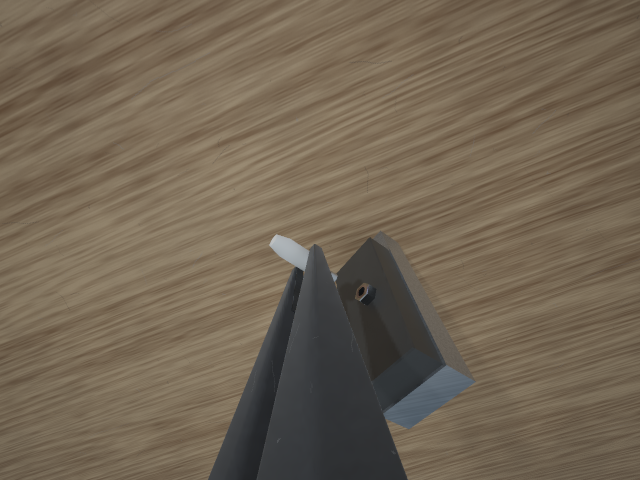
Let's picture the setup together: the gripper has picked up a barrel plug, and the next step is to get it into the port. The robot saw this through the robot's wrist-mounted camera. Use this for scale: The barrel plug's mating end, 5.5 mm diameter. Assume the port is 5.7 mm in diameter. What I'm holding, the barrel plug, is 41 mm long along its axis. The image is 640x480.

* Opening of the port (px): (361, 291)
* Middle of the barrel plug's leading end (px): (335, 279)
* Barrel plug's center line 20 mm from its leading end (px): (306, 260)
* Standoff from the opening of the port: 20.0 mm
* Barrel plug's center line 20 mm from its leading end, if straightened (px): (305, 261)
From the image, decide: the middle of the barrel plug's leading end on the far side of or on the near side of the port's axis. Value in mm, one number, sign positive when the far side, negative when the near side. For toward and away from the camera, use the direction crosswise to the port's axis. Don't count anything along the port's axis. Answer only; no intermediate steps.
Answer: -3.8
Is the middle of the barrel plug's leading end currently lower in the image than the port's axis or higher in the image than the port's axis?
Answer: Lower
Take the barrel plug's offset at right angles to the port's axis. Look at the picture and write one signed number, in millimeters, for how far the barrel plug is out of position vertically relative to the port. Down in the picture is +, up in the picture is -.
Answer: +1.8 mm
